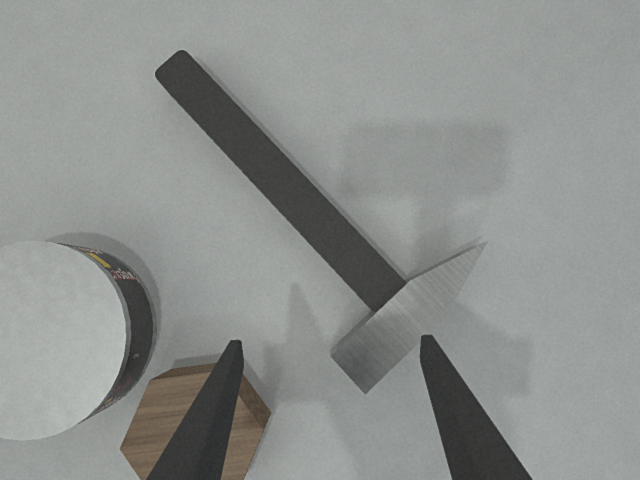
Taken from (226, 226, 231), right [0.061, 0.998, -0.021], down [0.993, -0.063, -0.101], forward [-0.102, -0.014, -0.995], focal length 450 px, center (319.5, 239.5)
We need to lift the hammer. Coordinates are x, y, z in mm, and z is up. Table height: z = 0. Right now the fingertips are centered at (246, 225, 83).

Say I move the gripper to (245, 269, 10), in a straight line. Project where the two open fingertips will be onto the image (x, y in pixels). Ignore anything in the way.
(362, 322) and (481, 318)

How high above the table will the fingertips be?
10 mm

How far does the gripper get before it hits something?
About 72 mm
